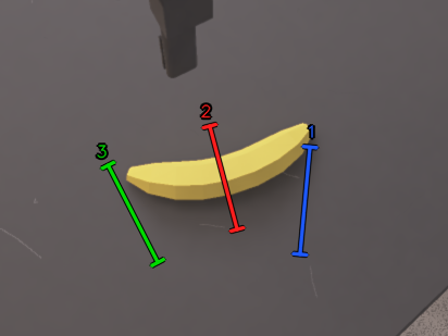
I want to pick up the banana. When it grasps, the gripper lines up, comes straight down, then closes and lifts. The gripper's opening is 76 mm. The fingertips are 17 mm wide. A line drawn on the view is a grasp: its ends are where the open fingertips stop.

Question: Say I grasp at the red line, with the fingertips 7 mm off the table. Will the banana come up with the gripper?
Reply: Yes.
